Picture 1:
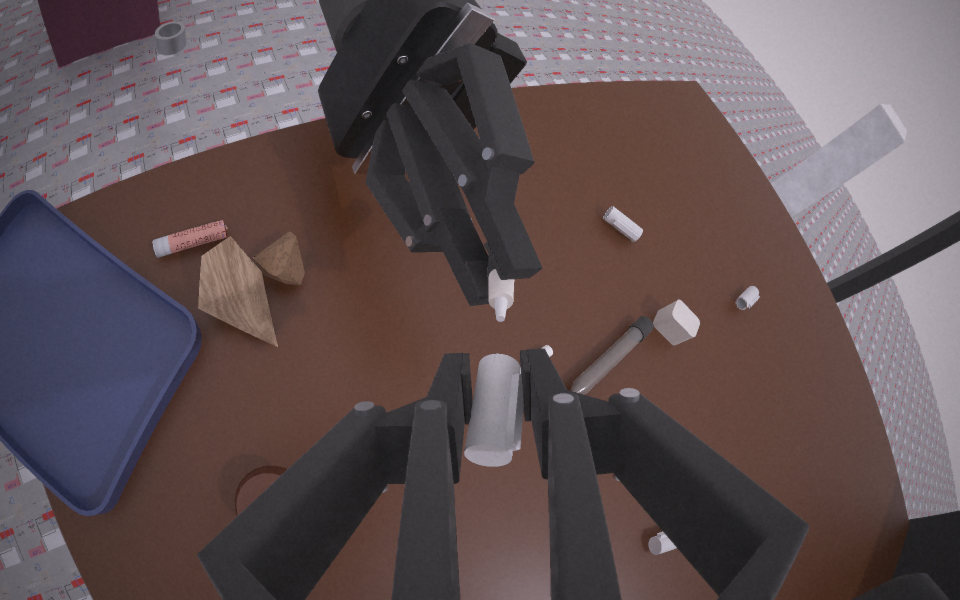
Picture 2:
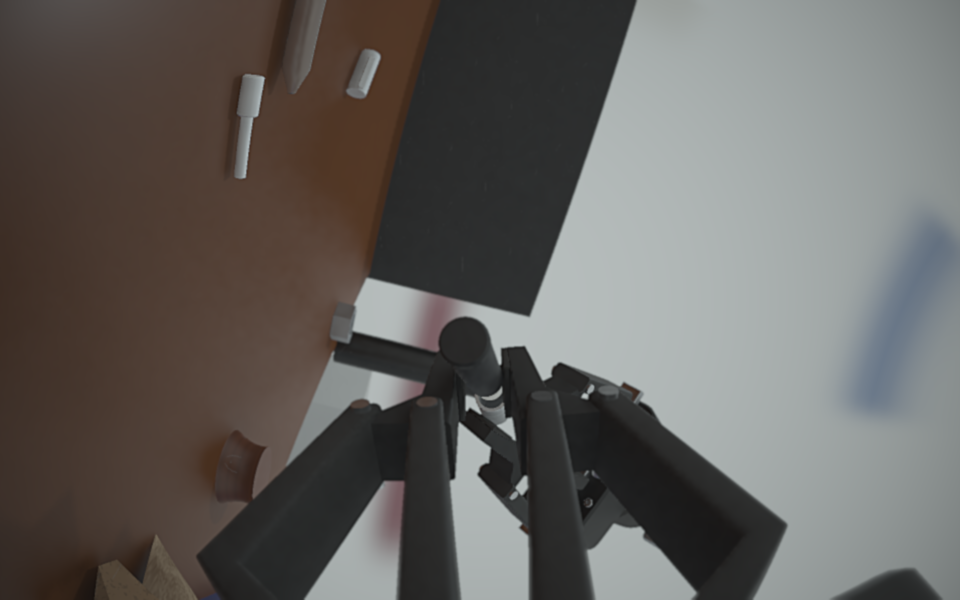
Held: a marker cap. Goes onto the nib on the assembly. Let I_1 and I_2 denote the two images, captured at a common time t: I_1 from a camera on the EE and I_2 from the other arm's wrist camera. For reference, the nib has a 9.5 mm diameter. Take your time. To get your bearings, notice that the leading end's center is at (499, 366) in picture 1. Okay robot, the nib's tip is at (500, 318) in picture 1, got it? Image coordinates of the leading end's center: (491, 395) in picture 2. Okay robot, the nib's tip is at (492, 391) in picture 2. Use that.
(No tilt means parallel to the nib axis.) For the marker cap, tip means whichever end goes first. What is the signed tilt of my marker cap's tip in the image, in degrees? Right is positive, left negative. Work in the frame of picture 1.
4°
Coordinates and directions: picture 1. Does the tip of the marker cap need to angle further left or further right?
Further left
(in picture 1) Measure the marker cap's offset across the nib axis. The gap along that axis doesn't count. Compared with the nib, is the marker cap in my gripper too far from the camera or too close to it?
It's too far from the camera.
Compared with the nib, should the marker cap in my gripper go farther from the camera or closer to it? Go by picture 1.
It should go closer to the camera.
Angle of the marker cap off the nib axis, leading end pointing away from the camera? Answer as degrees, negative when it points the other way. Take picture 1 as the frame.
1
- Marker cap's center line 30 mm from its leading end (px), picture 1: (488, 451)
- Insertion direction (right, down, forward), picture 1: [0.05, -0.69, 0.72]
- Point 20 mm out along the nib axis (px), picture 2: (496, 399)
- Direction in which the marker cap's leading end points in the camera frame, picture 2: [-0.09, -0.42, -0.90]
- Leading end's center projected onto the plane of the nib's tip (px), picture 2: (486, 387)
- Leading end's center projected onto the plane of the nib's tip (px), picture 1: (500, 323)
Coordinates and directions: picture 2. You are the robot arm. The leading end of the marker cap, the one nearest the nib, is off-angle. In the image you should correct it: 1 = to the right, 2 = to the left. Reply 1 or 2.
2
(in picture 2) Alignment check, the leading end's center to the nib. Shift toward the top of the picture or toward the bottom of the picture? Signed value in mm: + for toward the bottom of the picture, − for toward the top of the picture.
1.5
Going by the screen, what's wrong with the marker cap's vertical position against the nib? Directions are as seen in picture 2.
It's high
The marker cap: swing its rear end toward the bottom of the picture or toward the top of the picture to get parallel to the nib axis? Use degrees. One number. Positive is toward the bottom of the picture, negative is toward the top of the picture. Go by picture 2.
-4
